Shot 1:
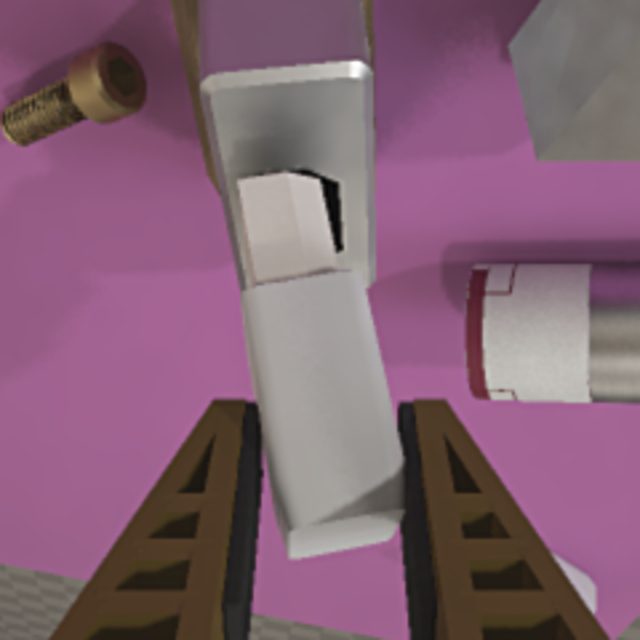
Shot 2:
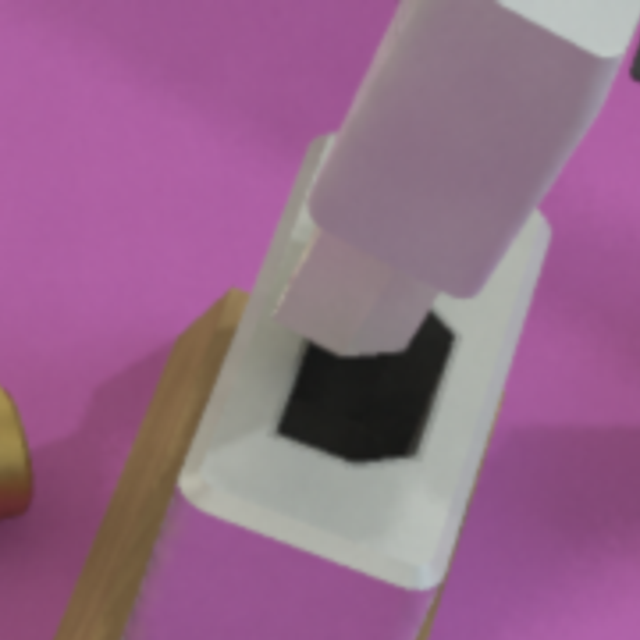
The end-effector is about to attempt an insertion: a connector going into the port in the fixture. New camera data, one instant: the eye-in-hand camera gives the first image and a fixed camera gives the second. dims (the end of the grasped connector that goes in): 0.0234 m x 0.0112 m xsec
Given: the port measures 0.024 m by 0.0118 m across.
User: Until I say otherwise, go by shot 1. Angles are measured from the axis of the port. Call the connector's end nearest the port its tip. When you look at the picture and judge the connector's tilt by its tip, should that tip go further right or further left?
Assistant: The tip should go further right.
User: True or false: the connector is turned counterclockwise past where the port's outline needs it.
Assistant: False
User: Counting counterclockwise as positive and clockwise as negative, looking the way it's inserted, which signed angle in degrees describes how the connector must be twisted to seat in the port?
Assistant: 3°
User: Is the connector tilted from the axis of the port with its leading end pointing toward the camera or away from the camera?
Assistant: toward
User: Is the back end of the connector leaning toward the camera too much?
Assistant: No
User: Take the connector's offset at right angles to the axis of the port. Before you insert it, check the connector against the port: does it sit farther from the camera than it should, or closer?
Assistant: Closer
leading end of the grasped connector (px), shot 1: (279, 210)
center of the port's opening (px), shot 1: (303, 220)
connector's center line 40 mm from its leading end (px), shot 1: (333, 483)
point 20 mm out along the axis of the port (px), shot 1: (313, 331)
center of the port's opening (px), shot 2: (371, 371)
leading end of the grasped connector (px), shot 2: (375, 251)
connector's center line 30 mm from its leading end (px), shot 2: (503, 39)
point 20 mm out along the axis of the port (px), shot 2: (444, 191)
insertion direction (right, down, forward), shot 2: [-0.24, 0.59, 0.77]
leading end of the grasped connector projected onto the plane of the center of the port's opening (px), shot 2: (359, 293)
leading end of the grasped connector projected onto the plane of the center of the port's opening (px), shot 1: (277, 185)
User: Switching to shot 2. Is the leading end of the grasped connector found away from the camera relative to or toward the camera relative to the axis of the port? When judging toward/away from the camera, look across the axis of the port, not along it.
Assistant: away
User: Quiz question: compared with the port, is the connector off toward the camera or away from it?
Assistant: Away from it
